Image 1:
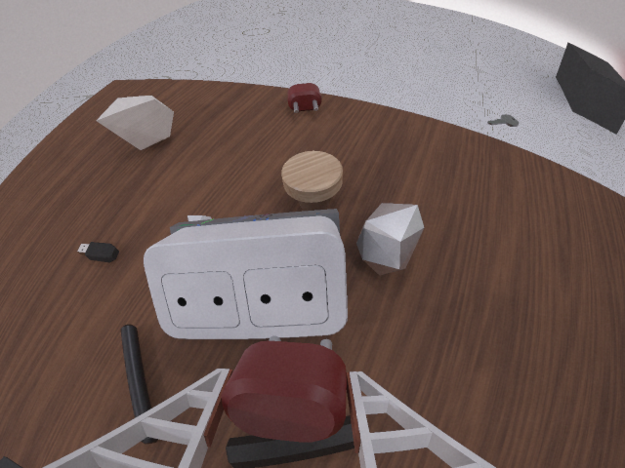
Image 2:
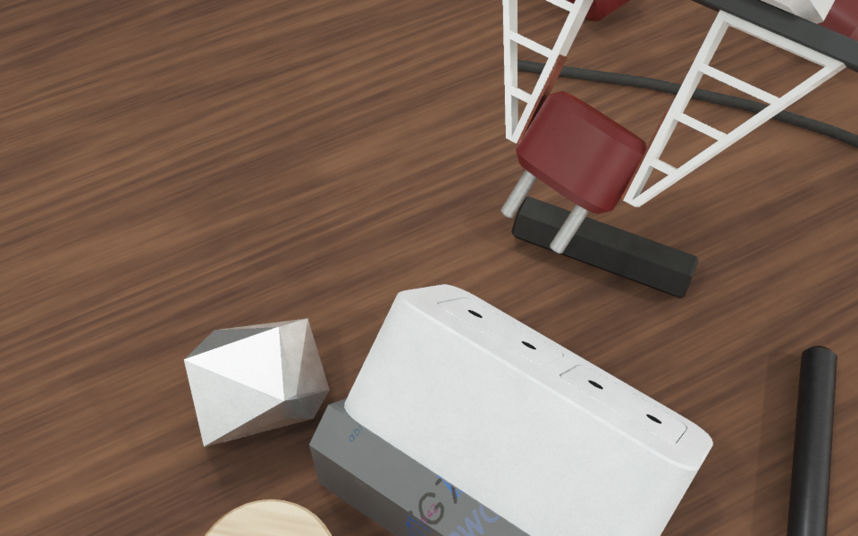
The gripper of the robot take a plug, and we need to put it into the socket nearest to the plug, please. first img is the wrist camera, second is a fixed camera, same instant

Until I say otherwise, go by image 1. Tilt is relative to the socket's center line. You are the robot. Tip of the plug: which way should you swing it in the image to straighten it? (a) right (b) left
b
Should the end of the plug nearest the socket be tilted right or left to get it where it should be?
left
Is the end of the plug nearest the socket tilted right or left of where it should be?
right
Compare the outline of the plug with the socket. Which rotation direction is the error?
Clockwise
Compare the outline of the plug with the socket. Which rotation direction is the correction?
Counterclockwise
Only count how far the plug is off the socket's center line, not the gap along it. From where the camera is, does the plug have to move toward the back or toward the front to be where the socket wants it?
front
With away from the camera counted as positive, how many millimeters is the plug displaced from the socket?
3.4 mm
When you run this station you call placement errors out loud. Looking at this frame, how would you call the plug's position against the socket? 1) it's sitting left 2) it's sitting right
2
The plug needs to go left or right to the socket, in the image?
Left
